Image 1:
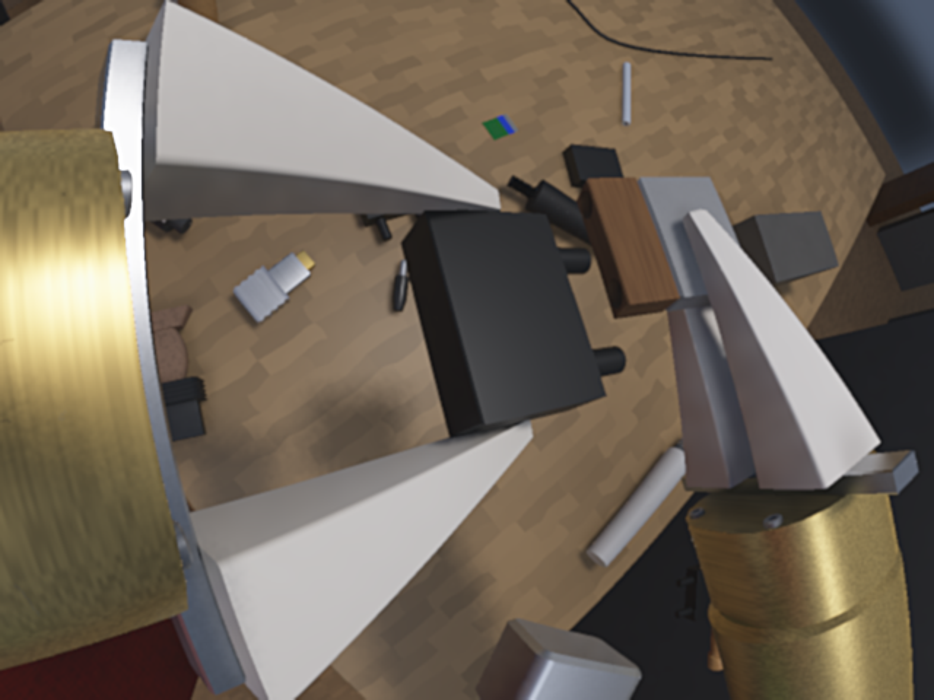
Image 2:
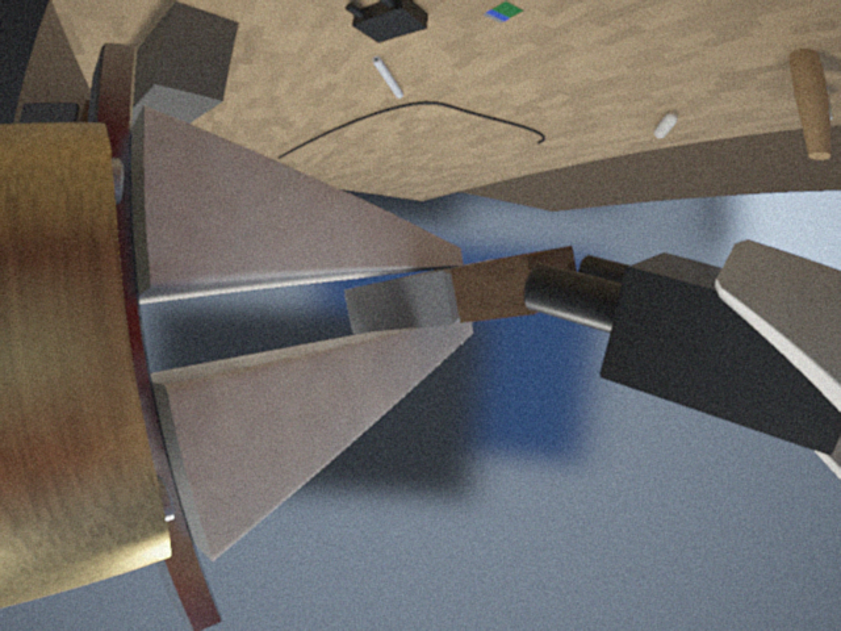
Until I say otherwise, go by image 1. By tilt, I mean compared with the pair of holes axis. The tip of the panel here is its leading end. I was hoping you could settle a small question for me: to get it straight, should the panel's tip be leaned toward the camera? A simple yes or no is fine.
Yes
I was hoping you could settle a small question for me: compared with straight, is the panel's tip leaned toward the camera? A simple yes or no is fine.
No
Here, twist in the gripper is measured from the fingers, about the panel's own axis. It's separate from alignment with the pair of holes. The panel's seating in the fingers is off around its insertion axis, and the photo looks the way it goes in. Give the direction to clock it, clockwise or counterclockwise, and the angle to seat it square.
clockwise, 18°
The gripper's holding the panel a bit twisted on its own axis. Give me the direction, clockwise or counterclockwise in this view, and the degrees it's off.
Counterclockwise, 18°
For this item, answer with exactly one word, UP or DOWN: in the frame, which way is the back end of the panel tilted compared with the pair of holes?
UP
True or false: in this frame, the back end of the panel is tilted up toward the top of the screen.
True
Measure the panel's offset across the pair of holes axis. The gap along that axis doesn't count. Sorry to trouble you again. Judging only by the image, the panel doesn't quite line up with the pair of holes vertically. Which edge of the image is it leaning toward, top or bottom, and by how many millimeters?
Bottom, 15.8 mm
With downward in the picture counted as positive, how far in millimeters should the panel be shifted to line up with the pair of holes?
-15.8 mm
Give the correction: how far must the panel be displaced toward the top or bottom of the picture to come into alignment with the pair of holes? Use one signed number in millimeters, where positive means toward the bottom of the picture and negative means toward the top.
-15.8 mm
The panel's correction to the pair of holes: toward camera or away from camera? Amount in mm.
Away from camera, 5.9 mm.
